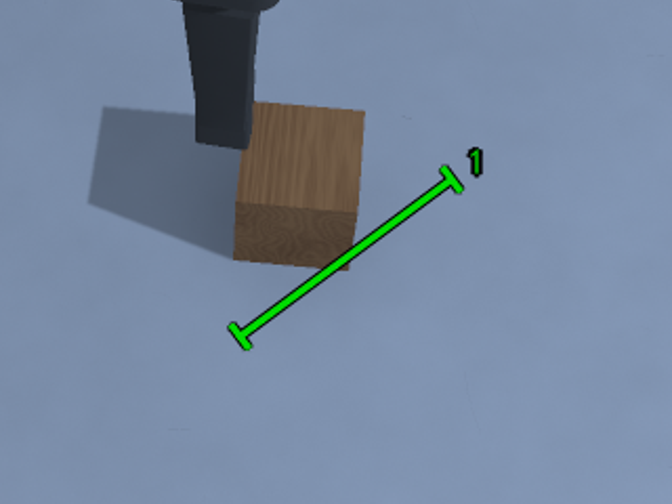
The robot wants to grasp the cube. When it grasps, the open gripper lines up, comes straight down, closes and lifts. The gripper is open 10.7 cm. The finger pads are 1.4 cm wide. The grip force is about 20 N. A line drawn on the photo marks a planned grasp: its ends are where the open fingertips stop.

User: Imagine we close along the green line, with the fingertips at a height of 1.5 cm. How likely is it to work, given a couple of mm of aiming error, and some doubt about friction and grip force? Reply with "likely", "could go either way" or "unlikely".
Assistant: unlikely
